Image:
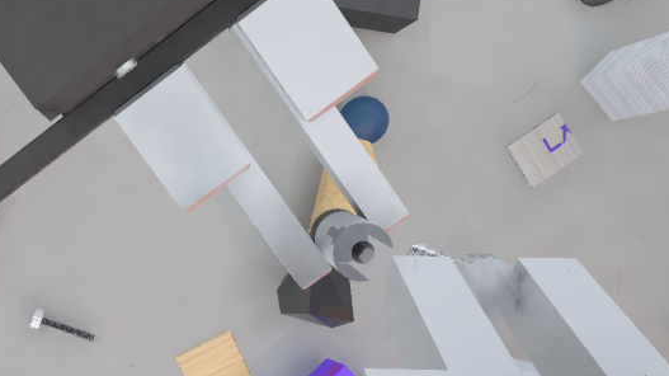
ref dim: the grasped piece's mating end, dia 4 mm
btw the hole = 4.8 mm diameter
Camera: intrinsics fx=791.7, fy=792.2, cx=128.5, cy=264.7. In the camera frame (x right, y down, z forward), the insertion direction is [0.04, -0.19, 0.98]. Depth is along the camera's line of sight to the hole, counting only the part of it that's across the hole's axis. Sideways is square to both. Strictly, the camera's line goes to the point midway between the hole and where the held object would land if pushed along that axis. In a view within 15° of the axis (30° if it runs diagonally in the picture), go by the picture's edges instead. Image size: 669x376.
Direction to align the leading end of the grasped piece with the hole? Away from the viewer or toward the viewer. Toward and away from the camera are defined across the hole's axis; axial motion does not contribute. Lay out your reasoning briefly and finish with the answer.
Tip at [417, 254], hole at [363, 252]
Gap along the axis ≈ 23.6 mm
Pushed straight in, it lands at [381, 234]
Its miss has a component of 4.9 px away from the viewer
Scale that way ≈ 4.76 px/mm
Offset = 4.9 / 4.76 = 1.0 mm
Answer: toward
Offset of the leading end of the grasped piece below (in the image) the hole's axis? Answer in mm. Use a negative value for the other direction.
-5.1
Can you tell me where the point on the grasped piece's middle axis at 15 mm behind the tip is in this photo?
[448, 270]
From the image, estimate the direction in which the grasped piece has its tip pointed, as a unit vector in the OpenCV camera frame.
[0.04, -0.19, 0.98]
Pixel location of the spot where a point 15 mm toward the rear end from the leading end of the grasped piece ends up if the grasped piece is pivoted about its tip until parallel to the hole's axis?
[448, 270]
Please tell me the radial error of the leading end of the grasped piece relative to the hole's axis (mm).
5.2
